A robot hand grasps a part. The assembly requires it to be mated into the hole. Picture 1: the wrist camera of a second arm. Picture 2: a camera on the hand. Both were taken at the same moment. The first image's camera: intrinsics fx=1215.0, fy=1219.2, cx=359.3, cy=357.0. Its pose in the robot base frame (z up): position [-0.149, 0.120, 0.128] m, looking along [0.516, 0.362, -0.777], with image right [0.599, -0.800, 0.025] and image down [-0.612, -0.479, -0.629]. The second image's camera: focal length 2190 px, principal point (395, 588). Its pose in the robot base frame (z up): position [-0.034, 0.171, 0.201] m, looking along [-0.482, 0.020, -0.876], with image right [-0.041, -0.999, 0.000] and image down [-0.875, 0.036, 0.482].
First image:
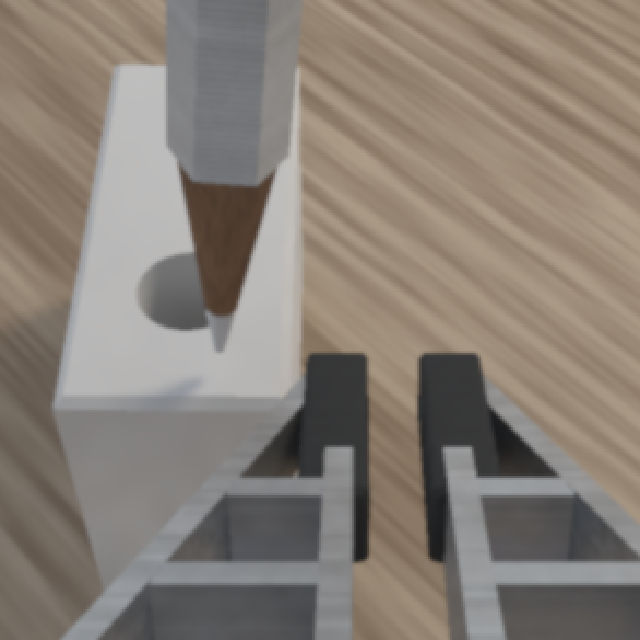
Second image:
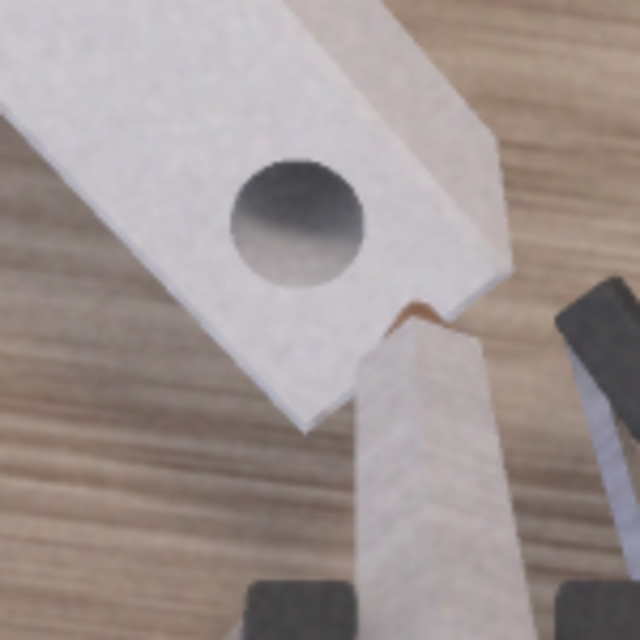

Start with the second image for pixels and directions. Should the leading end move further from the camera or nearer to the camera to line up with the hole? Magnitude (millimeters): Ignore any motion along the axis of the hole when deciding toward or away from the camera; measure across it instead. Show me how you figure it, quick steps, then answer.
The second image: leading end at (416, 300), hole at (297, 224)
The first image: leading end at (219, 349), hole at (189, 290)
Let g be the gap along the axis, d the offset away from the second image's camera, and s the offset to the right in the second image
s ≈ 9.6 mm
In the second image it looks 4.7 mm out along the axis: 0.33 g + 0.94 d - 0.08 s = 4.7
In the first image it looks -5.8 mm out along the axis: 0.68 g - 0.45 d - 0.58 s = -5.8
Solving: g = 2.8 mm, d = 4.8 mm
So: nearer, 4.8 mm
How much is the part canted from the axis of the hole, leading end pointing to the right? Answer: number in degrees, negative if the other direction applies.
-1
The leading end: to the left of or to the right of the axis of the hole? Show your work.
Leading end at (416, 300), hole at (297, 224)
Gap along the axis ≈ 2.9 mm
Pushed straight in, it lands at (416, 287)
Its miss has a component of 121.0 px to the right
Scale that way ≈ 12.64 px/mm
Offset = 121.0 / 12.64 = 9.6 mm
So: right
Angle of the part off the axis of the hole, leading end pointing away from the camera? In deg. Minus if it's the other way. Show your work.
Leading end at (416, 300)
50 mm back along its center line: (437, 519)
If it were straight, that would be at (423, 614)
The difference has a component of 91.9 px nearer to the camera
At about 15.22 px/mm, that's 91.9 / 15.22 = 6.0 mm
Its tail end leans asin(6.0 / 50) = 7° that way, so its leading end points further from the camera
So: +7
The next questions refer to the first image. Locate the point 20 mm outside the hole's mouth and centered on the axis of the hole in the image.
(170, 137)
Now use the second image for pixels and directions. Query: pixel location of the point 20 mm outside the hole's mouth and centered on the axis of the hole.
(286, 320)
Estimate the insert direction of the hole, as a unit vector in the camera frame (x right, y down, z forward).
[0.00, -0.48, 0.88]
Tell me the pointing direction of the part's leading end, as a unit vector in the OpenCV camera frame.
[-0.02, -0.37, 0.93]
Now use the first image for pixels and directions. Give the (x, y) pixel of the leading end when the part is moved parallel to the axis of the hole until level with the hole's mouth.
(221, 368)
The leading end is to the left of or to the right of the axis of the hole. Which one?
right
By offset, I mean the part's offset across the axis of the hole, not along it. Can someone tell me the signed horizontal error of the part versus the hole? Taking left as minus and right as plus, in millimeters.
+2.2 mm
